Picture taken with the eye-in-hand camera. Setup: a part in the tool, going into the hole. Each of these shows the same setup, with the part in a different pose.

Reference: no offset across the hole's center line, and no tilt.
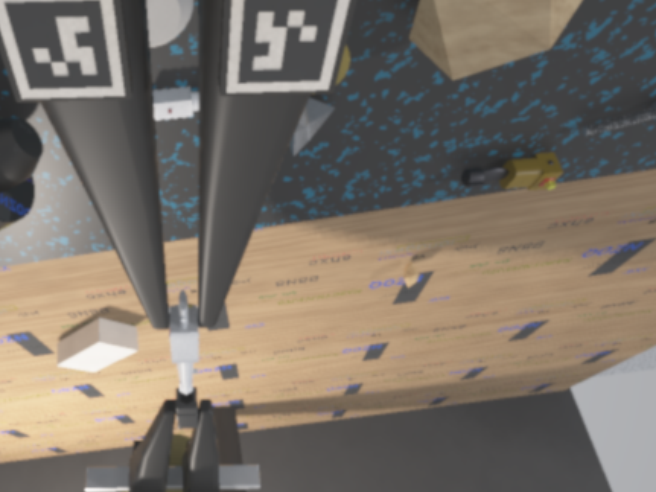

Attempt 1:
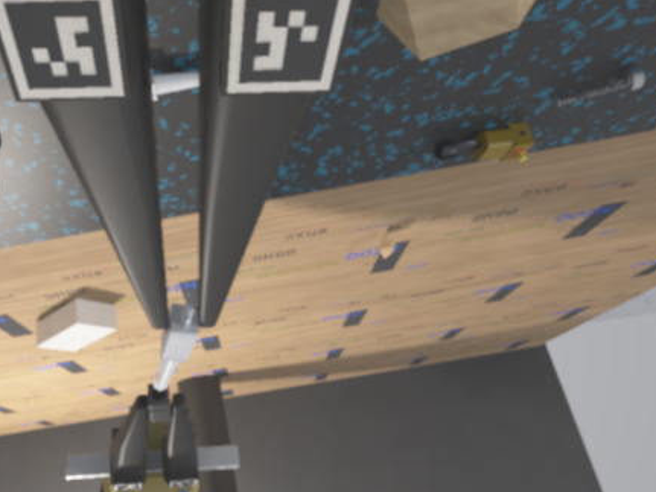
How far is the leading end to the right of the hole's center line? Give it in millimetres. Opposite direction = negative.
1
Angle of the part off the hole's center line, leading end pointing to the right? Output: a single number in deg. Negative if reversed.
-11.9
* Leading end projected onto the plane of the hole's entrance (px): [161, 393]

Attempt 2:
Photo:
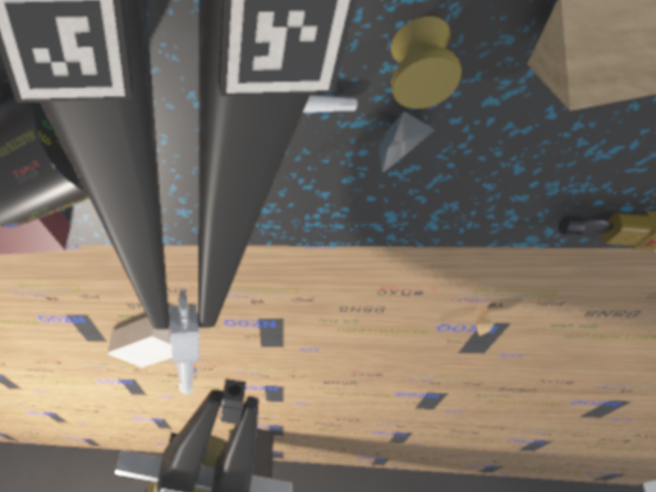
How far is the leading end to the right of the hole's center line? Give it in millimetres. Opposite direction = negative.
-19
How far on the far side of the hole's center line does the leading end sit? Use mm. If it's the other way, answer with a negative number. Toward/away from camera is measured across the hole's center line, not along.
-3
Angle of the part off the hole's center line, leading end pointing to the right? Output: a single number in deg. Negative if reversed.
0.4
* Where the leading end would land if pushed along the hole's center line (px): [186, 392]

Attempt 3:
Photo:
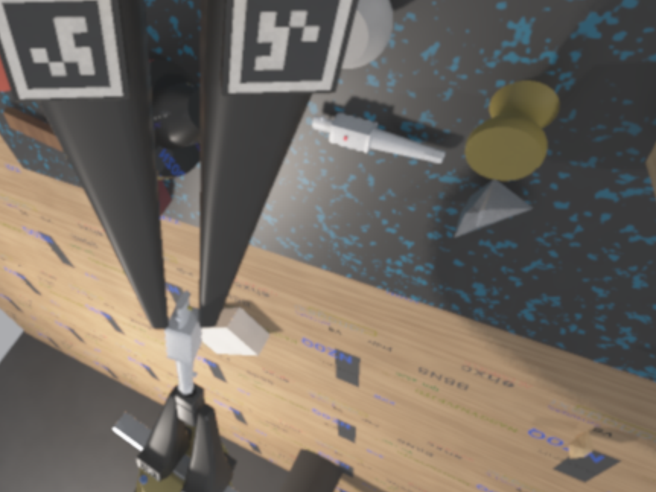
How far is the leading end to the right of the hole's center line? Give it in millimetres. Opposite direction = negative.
-1
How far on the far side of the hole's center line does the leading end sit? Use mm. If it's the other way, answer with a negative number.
-4
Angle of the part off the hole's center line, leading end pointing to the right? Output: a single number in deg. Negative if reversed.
-1.9
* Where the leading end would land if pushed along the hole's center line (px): [187, 400]

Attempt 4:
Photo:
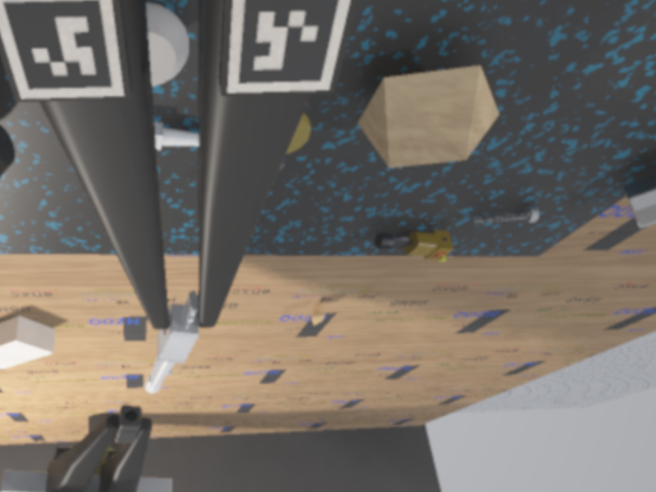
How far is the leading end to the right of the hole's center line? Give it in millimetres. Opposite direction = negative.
4
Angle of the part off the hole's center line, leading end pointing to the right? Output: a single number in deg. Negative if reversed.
-2.0
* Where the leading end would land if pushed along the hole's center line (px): [140, 416]

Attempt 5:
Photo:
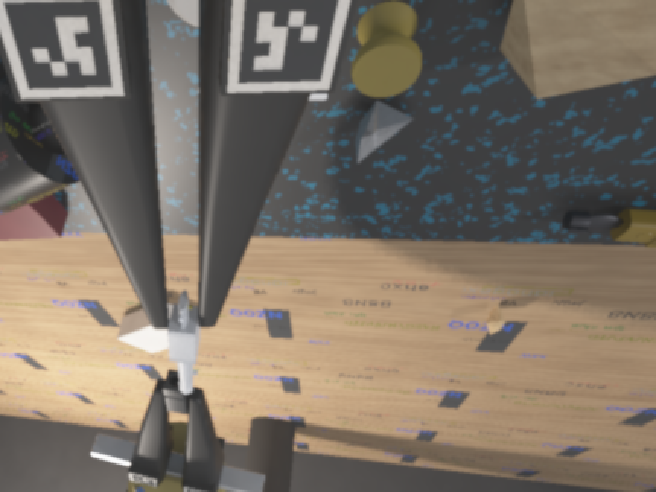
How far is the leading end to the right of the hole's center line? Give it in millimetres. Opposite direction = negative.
4
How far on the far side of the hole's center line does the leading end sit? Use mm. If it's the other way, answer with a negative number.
-6
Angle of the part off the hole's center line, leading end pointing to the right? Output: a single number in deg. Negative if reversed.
-2.8
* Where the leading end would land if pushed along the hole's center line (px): [186, 392]
